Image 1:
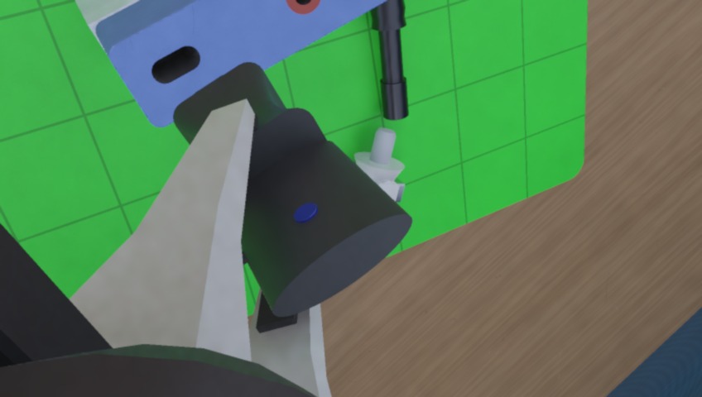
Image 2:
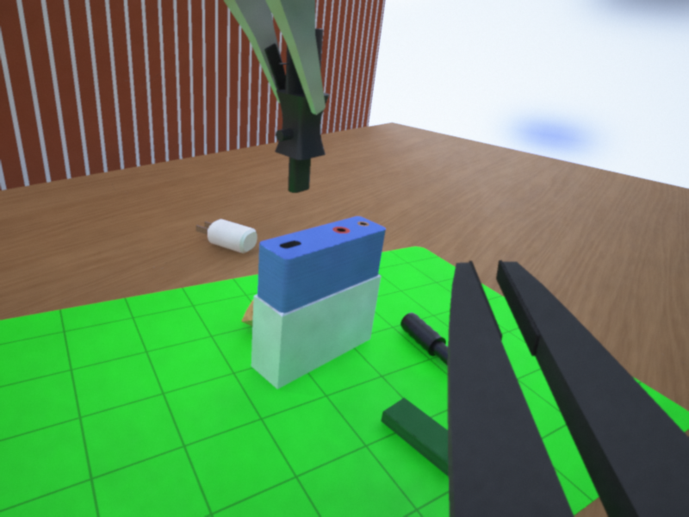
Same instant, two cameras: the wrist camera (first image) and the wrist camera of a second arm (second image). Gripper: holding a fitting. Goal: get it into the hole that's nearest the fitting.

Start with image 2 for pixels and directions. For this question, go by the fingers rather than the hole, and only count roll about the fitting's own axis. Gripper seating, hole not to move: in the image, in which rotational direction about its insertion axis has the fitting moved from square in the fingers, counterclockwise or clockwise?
Counterclockwise
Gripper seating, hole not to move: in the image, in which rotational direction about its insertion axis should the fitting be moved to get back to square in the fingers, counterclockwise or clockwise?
Clockwise
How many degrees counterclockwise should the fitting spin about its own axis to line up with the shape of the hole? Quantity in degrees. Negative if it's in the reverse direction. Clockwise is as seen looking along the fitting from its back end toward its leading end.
-5
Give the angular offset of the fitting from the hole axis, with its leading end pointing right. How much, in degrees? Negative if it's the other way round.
2
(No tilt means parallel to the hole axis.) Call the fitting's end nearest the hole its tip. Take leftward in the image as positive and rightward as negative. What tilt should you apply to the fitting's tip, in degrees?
2°
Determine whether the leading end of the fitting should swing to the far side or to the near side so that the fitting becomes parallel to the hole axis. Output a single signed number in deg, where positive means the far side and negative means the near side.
-2
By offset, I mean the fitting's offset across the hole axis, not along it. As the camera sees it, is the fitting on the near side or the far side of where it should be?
the far side
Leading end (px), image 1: [215, 94]
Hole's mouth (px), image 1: [176, 64]
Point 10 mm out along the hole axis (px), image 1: [184, 73]
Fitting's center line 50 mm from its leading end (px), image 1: [278, 178]
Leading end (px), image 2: [298, 189]
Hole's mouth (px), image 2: [290, 244]
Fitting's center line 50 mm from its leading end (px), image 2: [302, 94]
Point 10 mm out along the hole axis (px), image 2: [291, 228]
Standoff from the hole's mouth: 0.0329 m
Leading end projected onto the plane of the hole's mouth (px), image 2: [294, 243]
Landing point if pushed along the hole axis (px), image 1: [185, 62]
